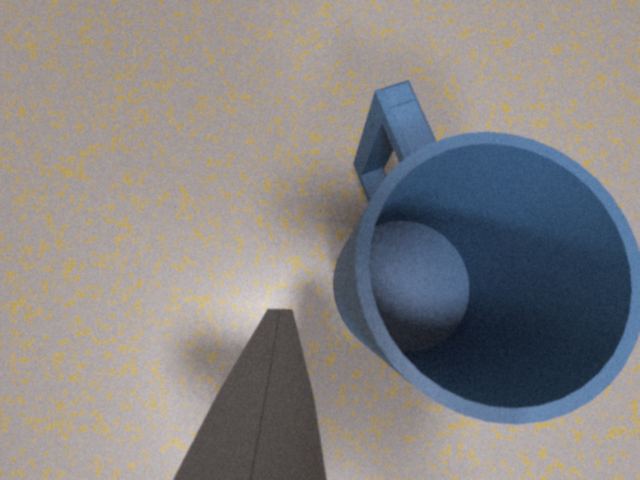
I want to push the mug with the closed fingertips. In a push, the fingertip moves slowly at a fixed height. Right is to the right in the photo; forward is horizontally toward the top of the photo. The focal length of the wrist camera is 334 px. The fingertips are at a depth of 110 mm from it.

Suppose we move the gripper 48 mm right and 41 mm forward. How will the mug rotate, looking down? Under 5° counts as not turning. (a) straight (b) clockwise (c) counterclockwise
b
